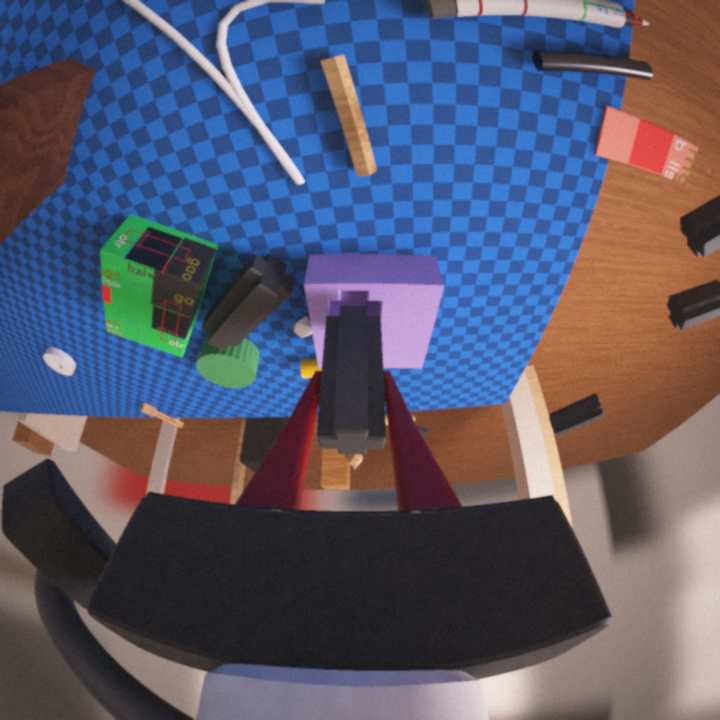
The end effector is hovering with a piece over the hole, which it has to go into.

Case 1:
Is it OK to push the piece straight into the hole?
Yes. It's lined up and straight, so push it straight in.

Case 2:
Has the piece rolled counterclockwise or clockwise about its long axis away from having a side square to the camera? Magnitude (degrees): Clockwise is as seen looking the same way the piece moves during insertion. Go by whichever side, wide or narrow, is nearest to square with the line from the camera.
1.5° counterclockwise
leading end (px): [353, 323]
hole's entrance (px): [353, 310]
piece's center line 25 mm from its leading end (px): [353, 358]
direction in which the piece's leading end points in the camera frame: [0.00, -0.83, 0.55]
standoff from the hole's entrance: 10 mm
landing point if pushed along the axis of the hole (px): [353, 310]
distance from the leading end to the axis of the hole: 0 mm
